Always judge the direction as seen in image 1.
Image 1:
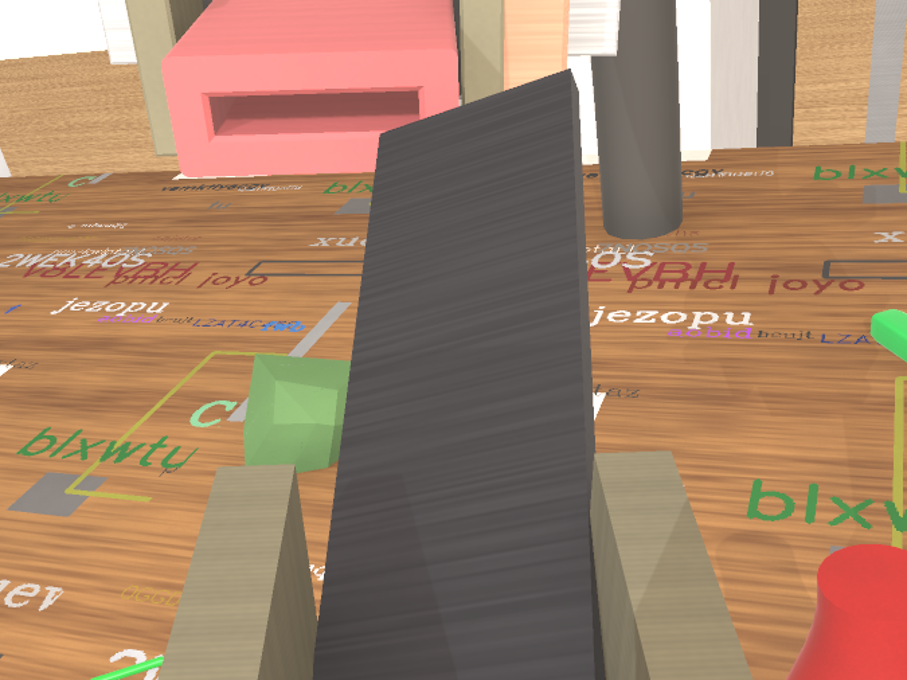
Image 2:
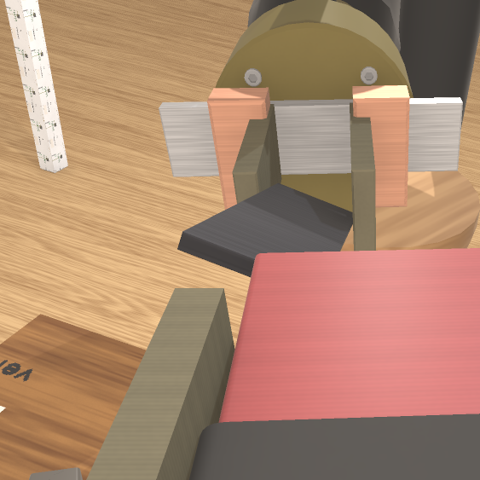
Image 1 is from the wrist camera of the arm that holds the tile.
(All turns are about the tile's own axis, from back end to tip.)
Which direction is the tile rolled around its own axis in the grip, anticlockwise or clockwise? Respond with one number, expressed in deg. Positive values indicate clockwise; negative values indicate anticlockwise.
-22
